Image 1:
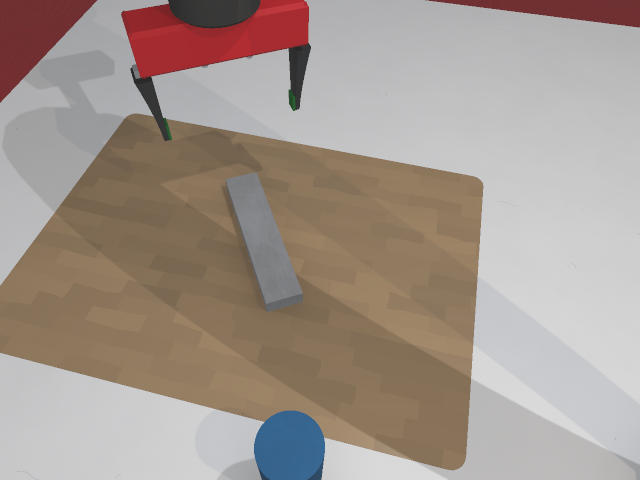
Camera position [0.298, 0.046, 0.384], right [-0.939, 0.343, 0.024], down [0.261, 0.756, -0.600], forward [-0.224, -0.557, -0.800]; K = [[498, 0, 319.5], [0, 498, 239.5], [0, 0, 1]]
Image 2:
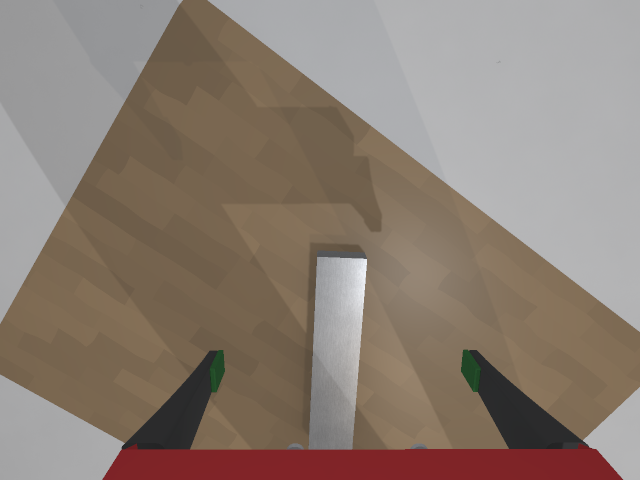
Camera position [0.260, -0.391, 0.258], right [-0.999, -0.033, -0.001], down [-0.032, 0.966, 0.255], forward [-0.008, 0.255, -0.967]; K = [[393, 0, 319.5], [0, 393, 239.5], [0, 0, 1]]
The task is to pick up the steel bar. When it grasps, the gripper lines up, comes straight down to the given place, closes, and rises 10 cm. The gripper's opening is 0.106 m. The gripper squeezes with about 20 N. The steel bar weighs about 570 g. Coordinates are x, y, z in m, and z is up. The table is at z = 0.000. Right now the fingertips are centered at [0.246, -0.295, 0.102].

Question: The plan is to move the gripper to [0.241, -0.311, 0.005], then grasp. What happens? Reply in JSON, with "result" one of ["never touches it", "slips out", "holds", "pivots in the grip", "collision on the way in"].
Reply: {"result": "pivots in the grip"}
